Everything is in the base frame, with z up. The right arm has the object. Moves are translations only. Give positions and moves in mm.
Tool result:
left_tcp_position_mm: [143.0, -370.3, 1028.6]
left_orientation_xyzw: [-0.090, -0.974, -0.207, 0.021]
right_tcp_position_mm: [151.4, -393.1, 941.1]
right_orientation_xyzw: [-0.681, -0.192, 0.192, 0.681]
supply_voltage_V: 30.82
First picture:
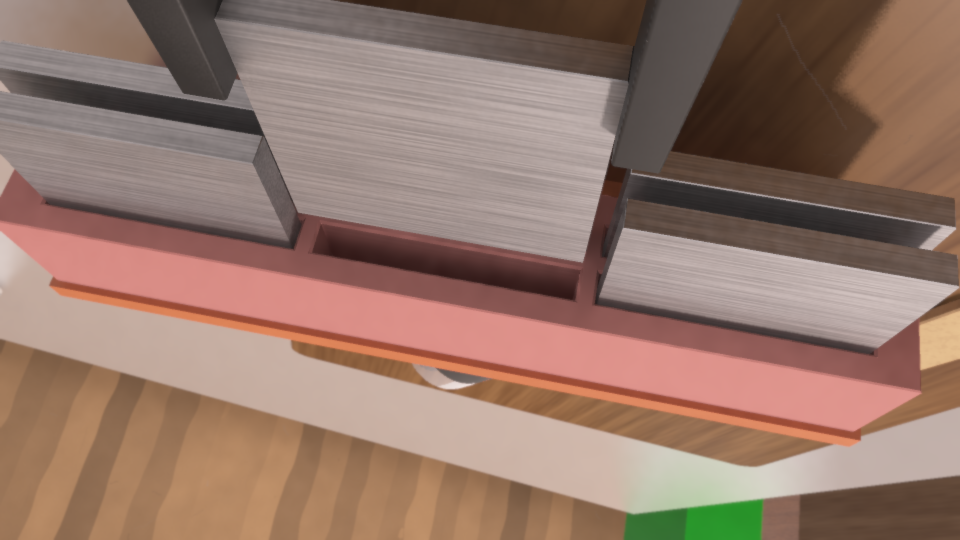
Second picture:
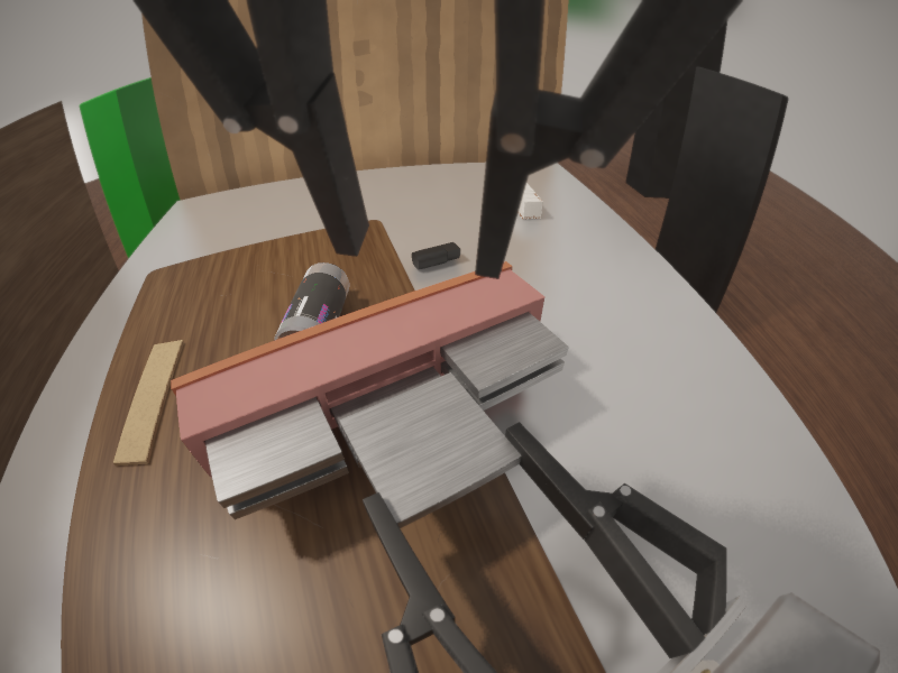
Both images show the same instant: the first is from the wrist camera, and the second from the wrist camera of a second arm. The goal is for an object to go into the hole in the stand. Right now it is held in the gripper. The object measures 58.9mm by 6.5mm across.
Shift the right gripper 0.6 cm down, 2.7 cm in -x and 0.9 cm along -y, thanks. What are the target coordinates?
[124.4, -402.1, 935.1]
